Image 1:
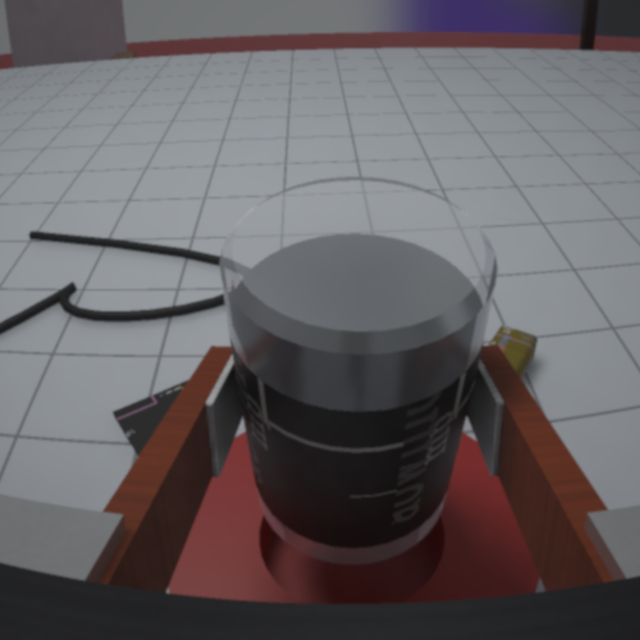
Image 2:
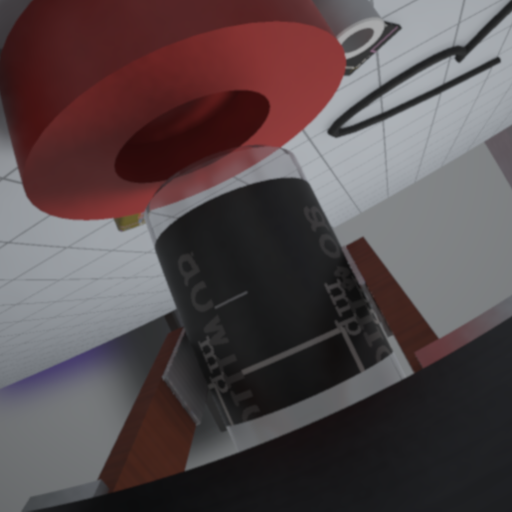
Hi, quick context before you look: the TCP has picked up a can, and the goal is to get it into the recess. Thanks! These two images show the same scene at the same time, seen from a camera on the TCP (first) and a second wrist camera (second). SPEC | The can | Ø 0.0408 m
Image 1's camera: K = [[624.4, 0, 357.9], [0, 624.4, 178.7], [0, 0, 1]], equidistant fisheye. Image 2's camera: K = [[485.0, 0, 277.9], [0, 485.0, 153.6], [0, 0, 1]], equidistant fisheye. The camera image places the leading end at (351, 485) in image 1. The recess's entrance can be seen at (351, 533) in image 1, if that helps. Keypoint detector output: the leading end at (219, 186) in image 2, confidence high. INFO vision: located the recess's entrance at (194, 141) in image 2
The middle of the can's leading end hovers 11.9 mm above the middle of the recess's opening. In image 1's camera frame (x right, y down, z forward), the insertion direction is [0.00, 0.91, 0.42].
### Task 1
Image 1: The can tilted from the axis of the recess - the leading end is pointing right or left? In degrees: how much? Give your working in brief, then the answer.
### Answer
Leading end at (351, 485)
50 mm back along its center line: (356, 326)
If it were straight, that would be at (349, 305)
The difference has a component of 6.5 px right
At about 6.06 px/mm, that's 6.5 / 6.06 = 1.1 mm
Its rear end leans asin(1.1 / 50) = 1° that way, so its leading end points left
Answer: Left, 1°
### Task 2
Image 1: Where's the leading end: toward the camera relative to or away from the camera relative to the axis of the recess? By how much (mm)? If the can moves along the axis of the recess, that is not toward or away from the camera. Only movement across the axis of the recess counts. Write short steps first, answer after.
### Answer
Image 1: leading end at (351, 485), recess at (351, 533)
Image 2: leading end at (219, 186), recess at (194, 141)
Let g be the gap along the axis, d the offset away from image 1's camera, and s the offset to the right in image 1
s ≈ 0.1 mm
In image 1 it looks 10.9 mm out along the axis: 0.54 g + 0.84 d = 10.9
In image 2 it looks 13.0 mm out along the axis: 0.92 g + 0.38 d + 0.07 s = 13.0
Solving: g = 11.9 mm, d = 5.3 mm
Answer: Away, 5.3 mm
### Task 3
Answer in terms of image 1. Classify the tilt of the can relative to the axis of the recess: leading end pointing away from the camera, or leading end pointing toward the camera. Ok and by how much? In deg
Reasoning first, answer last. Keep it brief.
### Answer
If it were straight, the can would be seen about 37° from end-on
It's seen about 31° from end-on
Its rear end leans 37 - 31 = 6° toward the camera, so its leading end points away from the camera
Answer: Away, 6°
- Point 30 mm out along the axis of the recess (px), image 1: (350, 451)
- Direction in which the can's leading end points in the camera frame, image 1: [-0.02, 0.86, 0.52]
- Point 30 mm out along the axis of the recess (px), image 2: (245, 250)
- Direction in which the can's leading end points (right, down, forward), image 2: [-0.41, -0.83, 0.39]
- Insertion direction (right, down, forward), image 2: [-0.44, -0.85, 0.29]
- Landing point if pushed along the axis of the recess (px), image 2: (200, 146)
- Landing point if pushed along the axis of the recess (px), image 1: (351, 515)
